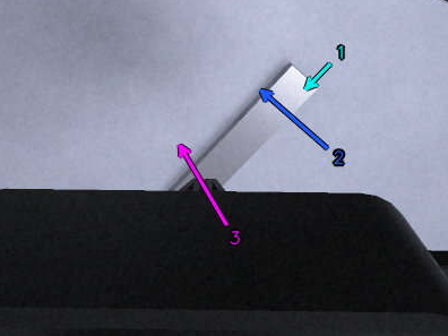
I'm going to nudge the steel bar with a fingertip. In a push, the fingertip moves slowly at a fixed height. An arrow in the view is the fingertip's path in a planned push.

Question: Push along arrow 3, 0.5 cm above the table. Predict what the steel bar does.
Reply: It slides, and turns clockwise by about 35° (seen from above).
